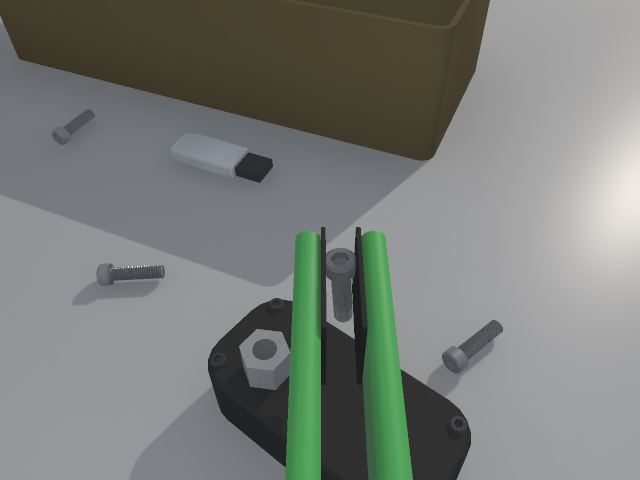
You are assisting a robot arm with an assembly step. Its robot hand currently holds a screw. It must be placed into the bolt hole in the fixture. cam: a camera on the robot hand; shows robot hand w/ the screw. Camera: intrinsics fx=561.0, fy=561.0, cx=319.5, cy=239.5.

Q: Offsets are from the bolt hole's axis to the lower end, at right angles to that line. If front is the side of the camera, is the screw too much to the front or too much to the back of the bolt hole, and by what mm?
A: Too much to the back, 4.5 mm.

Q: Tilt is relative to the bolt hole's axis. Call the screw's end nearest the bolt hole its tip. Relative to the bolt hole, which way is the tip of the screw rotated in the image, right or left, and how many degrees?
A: Right, 3 degrees

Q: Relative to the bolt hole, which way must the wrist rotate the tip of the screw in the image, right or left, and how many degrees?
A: Left, 3 degrees

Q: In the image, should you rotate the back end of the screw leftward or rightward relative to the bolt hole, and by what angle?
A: Rightward, 3°

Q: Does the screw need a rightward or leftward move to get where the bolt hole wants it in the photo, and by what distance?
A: Leftward, 21.1 mm

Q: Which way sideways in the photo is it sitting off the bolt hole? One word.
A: right
